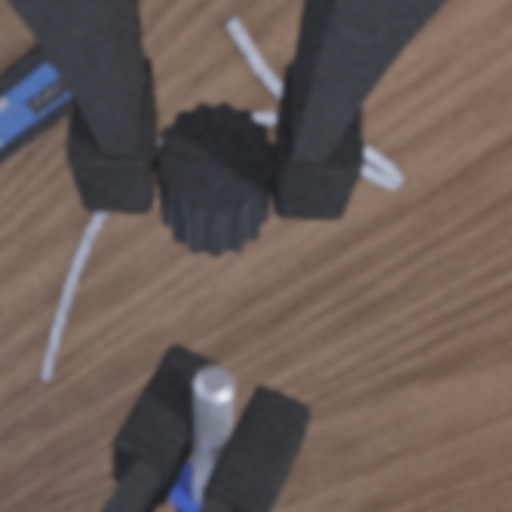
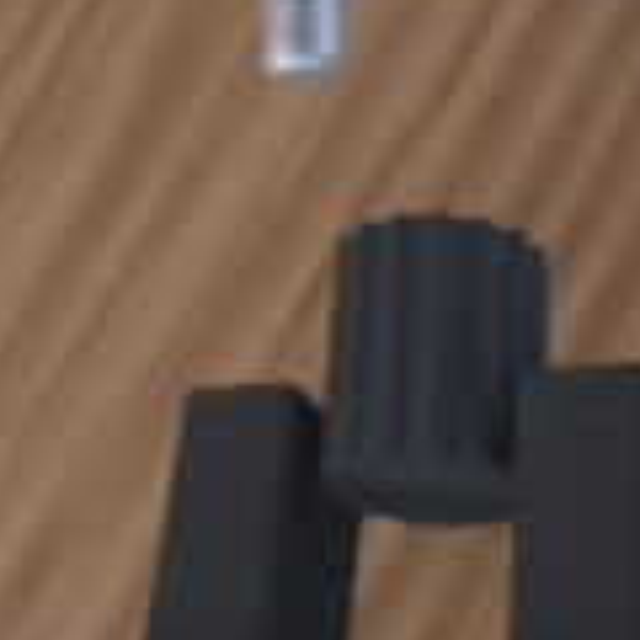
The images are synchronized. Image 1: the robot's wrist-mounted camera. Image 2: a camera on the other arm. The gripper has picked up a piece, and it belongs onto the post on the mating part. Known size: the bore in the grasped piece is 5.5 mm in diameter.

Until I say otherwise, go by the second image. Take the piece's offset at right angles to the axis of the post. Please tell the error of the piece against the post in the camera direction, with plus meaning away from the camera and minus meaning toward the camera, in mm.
+21 mm
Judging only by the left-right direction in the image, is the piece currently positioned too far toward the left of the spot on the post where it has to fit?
No
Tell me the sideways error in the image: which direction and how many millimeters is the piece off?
Right, 9 mm
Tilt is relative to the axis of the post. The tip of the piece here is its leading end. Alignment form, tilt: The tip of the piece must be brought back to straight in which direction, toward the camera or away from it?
The tip must be brought back 10° toward the camera.
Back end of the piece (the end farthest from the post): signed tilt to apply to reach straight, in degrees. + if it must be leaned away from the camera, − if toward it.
10°
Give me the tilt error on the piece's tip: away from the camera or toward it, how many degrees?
Away from the camera, 10°
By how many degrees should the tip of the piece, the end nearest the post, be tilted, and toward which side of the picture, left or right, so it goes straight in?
3° to the left
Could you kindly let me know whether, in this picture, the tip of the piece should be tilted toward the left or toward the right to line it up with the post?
The tip should be tilted toward the left.
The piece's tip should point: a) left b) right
a
